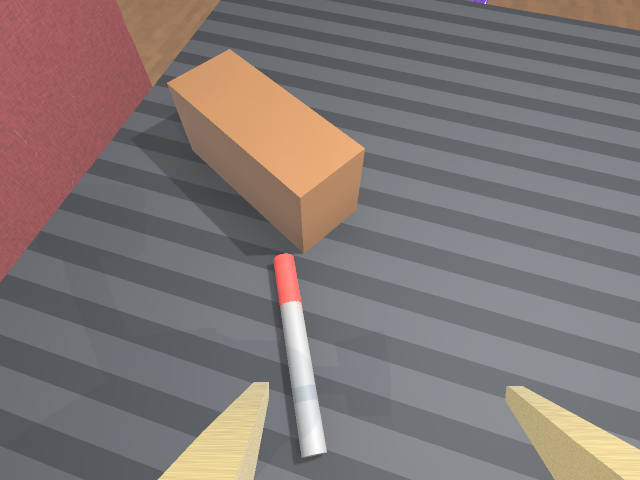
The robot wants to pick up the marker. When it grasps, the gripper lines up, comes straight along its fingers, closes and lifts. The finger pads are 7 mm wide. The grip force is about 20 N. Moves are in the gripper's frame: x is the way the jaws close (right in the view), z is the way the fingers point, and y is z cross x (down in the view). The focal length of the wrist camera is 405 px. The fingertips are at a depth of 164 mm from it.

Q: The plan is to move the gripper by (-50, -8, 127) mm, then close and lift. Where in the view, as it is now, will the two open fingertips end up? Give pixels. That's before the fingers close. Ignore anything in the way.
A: (222, 282) and (356, 284)

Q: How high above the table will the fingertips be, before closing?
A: 28 mm

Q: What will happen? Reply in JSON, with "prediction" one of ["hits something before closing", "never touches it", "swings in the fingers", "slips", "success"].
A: {"prediction": "never touches it"}

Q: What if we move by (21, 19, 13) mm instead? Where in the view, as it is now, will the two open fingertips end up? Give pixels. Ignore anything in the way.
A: (319, 414) and (535, 418)

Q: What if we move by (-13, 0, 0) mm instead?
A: (237, 388) and (474, 391)
